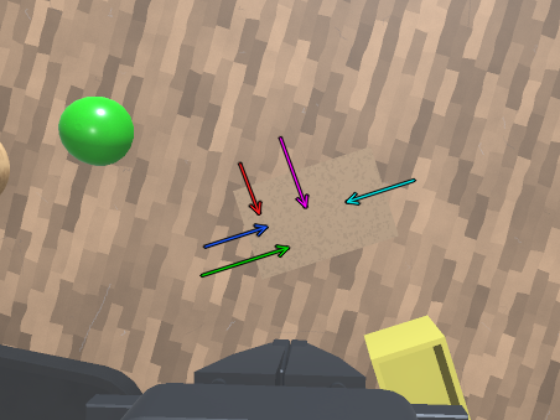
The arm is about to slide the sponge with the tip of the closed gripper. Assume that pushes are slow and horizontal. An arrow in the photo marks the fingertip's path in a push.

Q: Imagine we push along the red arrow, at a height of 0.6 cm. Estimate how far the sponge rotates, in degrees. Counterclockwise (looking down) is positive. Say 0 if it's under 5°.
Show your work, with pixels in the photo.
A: The push goes from (240, 163) to (258, 213).
In the photo, it goes mostly down.
The center of mass is at (316, 211).
The push's line passes left of the center of mass.
Pushing down, left of the center of mass, turns it counterclockwise.
Answer: 25
